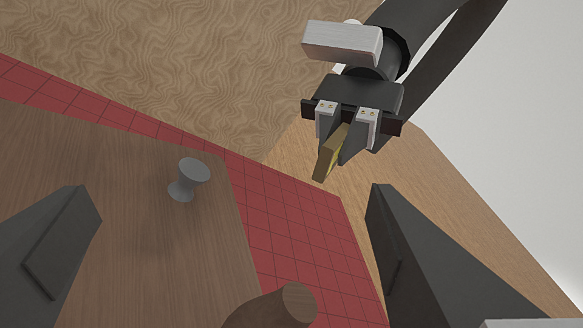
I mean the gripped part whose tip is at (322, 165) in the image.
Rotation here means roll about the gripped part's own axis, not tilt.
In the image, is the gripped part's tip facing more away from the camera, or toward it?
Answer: toward
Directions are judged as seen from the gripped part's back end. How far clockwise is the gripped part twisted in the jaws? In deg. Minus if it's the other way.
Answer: -11
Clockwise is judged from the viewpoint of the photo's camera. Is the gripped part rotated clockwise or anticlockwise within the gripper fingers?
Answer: clockwise
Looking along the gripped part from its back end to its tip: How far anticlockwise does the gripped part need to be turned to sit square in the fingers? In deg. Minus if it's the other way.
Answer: -11
